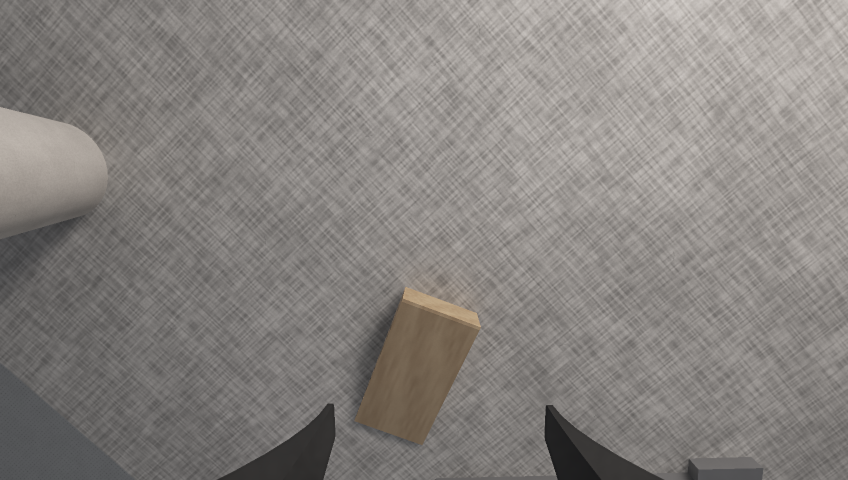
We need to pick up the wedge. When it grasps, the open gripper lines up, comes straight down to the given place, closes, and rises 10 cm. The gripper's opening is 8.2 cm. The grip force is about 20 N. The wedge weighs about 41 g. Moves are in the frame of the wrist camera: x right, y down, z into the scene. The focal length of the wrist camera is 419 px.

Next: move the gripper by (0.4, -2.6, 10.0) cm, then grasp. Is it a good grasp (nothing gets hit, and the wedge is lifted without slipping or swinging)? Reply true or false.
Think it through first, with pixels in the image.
Open fingertips: (375, 310) and (505, 310)
Their height above the table: 0.8 cm
Way in: clear.
The fingers overlap it by 1.7 cm from their tips.
Width at the pads: 5.4 cm
Once gripped, the pads press on it about 10° from head-on.
Weight: about 41 g
Center of mass: (420, 355), 3.1 cm horizontally from the middle of where it's gripped
The pads can hold that.
Answer: true
